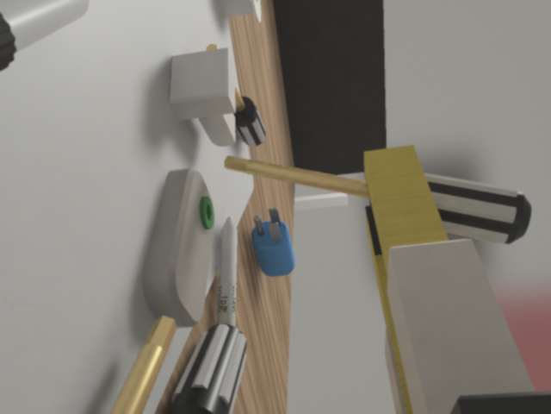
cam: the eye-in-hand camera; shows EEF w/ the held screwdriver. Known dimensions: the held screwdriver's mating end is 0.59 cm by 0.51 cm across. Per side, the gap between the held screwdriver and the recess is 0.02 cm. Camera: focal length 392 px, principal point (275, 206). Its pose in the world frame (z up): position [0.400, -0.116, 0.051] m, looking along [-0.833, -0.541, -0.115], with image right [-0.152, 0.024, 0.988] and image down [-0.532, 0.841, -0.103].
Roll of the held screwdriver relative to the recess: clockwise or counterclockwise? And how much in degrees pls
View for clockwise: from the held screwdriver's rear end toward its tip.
Can't tell exactly from this view: probably between 27° clockwise and 5° counterclockwise. I'd look again from closer, or from another side.
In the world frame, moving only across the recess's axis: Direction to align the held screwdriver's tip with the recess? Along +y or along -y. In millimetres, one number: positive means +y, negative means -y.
+24.9
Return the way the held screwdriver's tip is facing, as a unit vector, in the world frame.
[-0.01, -0.37, -0.93]
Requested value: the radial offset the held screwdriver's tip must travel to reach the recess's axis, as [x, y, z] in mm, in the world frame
[2.7, 24.9, 0.0]
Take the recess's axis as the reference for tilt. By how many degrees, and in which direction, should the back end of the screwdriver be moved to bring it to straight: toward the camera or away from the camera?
14°, away from the camera
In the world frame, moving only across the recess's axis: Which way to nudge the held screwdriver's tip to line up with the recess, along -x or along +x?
+x
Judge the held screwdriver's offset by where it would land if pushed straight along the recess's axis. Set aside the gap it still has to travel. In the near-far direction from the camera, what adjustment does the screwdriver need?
Move it nearer the camera.
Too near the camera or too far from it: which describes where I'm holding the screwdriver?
Too far from it.
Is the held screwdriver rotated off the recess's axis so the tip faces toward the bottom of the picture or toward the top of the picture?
Up
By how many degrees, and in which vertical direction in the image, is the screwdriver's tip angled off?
17° up
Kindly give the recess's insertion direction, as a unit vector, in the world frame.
[0.00, 0.00, -1.00]
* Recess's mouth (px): (209, 212)
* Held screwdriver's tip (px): (226, 162)
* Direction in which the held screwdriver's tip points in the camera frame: [-0.93, -0.21, 0.32]
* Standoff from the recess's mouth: 4.8 mm
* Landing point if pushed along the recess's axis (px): (215, 163)
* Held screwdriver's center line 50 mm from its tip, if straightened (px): (352, 147)
